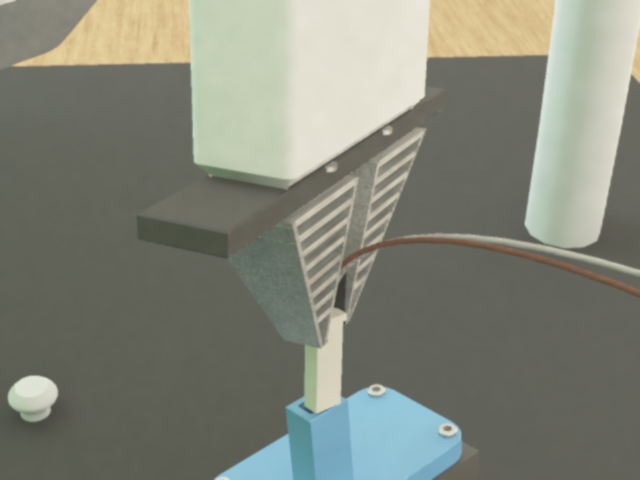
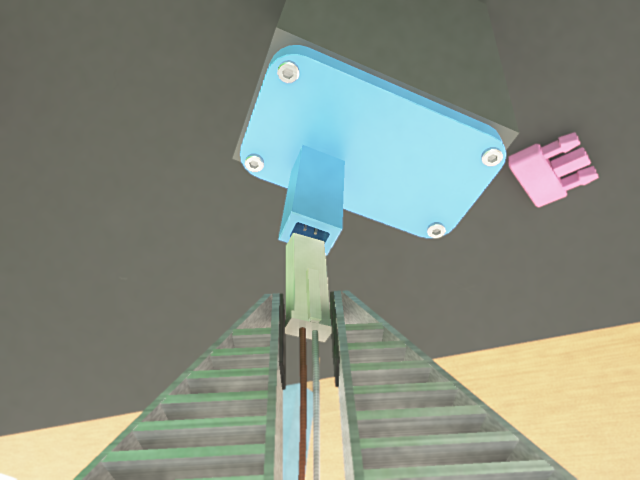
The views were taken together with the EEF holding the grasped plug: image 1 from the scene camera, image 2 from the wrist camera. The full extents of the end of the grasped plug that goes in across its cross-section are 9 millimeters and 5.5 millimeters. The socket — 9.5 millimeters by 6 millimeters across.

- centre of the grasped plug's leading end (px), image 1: [322, 404]
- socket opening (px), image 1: [316, 402]
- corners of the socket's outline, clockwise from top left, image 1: [296, 405], [322, 391], [336, 399], [311, 414]
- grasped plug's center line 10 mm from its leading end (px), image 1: [323, 373]
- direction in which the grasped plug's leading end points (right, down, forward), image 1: [-0.02, 0.92, 0.38]
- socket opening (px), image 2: [309, 235]
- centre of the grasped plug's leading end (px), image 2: [305, 243]
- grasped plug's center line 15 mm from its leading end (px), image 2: [306, 286]
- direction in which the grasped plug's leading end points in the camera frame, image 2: [-0.05, -0.69, 0.72]
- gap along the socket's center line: 1 mm
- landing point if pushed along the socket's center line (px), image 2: [305, 241]
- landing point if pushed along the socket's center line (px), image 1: [322, 406]
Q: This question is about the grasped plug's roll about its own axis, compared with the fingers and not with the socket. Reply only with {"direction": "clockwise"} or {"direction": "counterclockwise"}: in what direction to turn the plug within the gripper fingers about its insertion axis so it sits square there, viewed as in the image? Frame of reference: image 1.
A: {"direction": "counterclockwise"}
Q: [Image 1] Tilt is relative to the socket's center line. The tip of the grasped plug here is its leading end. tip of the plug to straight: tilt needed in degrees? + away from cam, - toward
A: +4.2°
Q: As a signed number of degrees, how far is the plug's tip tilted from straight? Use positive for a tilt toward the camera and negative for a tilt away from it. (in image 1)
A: +4.2°
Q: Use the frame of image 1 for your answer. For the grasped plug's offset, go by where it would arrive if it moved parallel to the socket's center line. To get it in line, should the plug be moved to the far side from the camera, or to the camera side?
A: To the far side from the camera, 2 mm.
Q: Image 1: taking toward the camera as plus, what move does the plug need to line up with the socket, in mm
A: -2 mm
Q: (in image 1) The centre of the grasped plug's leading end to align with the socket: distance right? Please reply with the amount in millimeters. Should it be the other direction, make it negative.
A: -1
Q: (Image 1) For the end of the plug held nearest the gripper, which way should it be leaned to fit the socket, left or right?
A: left
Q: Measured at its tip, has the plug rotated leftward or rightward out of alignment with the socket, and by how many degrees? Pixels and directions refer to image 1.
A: Leftward, 5.3°
